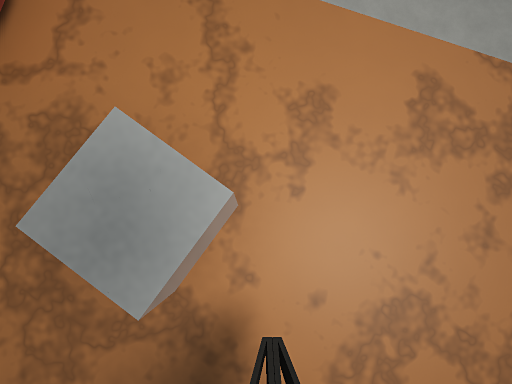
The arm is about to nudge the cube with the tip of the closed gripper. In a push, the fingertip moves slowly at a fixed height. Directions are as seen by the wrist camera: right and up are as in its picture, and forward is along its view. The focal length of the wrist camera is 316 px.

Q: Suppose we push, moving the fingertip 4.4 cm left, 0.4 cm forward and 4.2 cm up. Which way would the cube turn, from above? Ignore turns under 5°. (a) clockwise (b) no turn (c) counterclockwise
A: b

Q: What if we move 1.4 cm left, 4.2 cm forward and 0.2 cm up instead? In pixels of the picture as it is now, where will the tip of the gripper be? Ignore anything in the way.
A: (239, 301)

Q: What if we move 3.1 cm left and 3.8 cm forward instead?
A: (207, 307)

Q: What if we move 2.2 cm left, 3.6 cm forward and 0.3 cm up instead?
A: (223, 302)

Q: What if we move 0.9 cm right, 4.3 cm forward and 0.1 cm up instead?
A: (284, 301)

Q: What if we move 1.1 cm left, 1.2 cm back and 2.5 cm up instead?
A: (241, 287)
